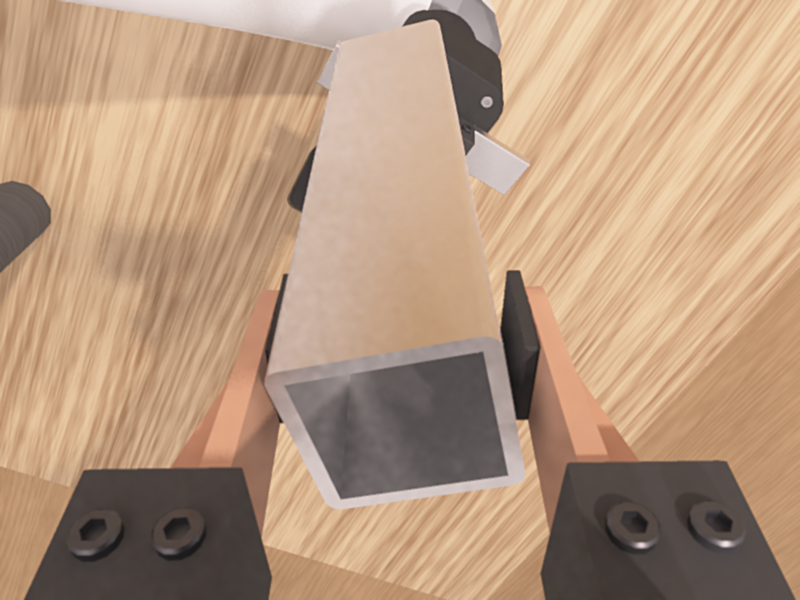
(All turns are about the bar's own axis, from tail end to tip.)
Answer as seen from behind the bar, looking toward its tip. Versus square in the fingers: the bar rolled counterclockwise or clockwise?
Counterclockwise
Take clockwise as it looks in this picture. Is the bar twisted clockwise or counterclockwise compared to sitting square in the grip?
Counterclockwise
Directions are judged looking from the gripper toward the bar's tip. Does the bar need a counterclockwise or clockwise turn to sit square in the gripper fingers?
Clockwise
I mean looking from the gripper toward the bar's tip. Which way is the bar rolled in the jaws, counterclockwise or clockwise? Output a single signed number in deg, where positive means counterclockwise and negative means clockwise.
12
